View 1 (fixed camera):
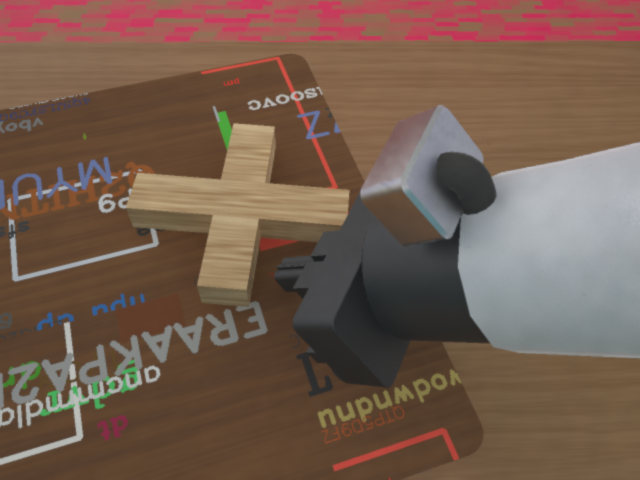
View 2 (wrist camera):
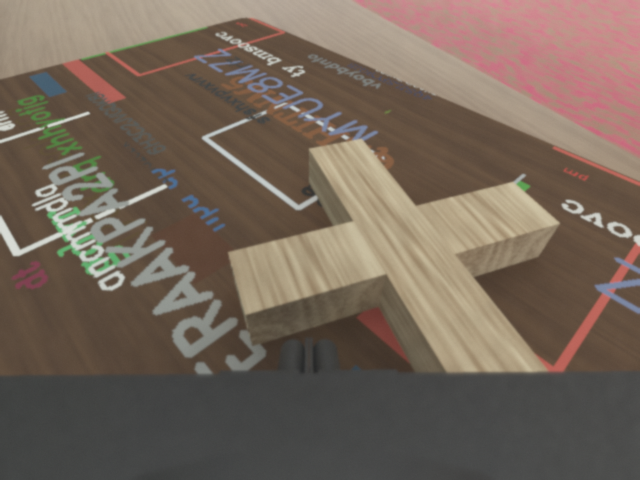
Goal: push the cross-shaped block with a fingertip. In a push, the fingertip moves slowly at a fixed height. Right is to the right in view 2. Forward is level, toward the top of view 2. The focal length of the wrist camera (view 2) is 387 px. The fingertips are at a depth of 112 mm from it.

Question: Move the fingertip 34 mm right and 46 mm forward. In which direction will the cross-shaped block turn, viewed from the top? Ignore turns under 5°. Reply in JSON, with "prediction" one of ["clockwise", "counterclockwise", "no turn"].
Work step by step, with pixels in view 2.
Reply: The push goes from [308, 362] to [403, 246].
In view 2, it goes mostly up.
The center of mass is at [397, 254]. Projected to the push's height, it's at [400, 244].
The push's line passes through the center of mass.
Pushing up, through the center of mass, slides it with almost no turn.
Answer: {"prediction": "no turn"}
